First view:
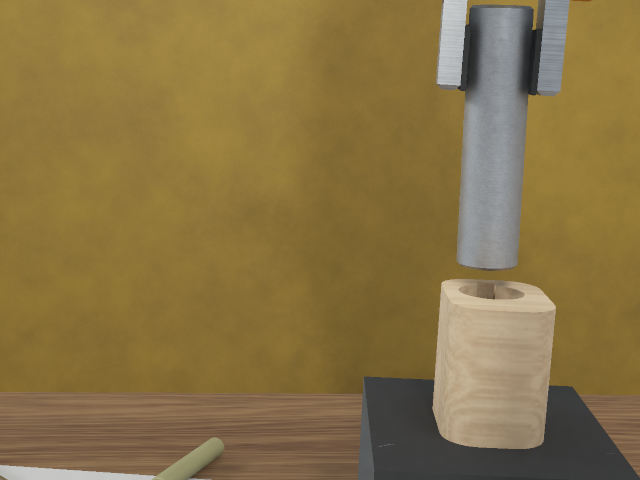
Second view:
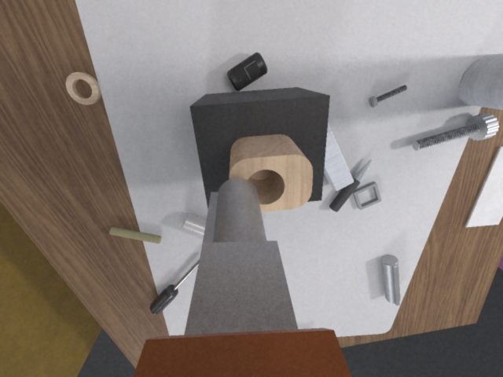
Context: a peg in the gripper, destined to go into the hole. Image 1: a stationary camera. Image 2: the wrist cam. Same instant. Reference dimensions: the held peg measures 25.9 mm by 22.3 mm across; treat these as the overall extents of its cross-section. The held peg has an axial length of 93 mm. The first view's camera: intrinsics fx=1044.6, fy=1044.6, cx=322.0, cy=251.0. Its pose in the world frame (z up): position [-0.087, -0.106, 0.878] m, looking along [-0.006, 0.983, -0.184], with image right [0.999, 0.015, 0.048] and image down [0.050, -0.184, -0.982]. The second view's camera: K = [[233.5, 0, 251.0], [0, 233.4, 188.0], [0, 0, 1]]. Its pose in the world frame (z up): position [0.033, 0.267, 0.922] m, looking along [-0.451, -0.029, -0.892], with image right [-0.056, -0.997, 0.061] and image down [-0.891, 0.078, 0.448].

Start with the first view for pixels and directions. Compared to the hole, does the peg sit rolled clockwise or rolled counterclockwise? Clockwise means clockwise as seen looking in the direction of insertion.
clockwise

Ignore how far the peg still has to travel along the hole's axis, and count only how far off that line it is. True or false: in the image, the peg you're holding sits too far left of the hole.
True

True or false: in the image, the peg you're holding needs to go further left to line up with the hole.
False

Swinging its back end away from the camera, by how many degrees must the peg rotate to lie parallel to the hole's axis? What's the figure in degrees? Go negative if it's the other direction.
+0.7

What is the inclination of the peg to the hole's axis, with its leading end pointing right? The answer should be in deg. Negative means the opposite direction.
+1.2

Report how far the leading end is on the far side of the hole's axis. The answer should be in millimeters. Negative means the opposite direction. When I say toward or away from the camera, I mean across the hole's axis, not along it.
+16.2
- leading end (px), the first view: x=486, y=265
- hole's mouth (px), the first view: x=491, y=292
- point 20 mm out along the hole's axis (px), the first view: x=495, y=236
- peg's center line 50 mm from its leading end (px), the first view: x=494, y=128
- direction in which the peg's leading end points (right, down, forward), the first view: [-0.03, 0.98, 0.19]
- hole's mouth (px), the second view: x=265, y=187
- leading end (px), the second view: x=237, y=194
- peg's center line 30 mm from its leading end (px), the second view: x=239, y=227
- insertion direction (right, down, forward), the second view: [-0.06, -0.45, 0.89]
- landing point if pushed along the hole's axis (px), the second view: x=237, y=189
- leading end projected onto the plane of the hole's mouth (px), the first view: x=485, y=282

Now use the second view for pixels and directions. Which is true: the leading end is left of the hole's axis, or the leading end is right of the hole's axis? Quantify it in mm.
left, 16.3 mm

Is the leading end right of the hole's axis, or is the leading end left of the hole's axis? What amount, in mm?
left, 16.3 mm
